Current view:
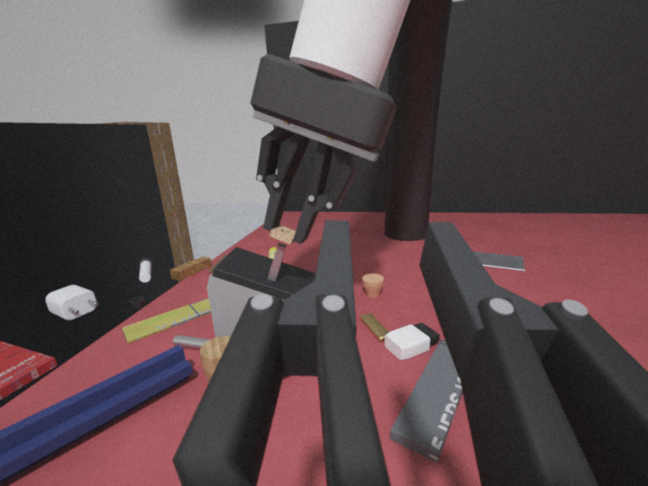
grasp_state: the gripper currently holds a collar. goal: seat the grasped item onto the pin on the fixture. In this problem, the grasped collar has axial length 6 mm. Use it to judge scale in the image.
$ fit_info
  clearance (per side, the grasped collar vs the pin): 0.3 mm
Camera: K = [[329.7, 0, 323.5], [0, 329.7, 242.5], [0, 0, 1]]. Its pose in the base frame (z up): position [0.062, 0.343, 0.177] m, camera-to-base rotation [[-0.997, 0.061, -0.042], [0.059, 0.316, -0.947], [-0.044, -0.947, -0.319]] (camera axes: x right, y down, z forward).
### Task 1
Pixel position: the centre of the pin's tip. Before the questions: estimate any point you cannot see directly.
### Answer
[282, 245]
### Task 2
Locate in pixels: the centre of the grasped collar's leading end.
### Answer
[284, 237]
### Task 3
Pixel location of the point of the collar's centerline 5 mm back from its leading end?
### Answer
[285, 232]
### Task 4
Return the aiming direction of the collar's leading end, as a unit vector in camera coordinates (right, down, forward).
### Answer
[-0.30, 0.90, 0.33]
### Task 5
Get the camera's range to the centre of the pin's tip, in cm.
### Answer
29.1 cm
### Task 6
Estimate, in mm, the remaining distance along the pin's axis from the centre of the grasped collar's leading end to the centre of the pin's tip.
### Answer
9.0 mm
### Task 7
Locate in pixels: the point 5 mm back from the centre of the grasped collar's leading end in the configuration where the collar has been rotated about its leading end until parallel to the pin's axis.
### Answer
[285, 232]
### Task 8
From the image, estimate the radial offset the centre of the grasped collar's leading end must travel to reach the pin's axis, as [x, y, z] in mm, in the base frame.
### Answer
[-0.3, -4.4, 0.1]
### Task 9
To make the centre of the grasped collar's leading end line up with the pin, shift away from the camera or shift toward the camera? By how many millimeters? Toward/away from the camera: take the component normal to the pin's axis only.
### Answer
Can't tell exactly from this view: probably between 0.0 mm and 10.0 mm away. I'd look again from closer, or from another side.
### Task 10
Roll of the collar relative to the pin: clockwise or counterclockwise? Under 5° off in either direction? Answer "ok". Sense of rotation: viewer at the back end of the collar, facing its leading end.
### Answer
clockwise
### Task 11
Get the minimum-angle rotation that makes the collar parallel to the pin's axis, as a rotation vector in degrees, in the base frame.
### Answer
[0, 0, 0]
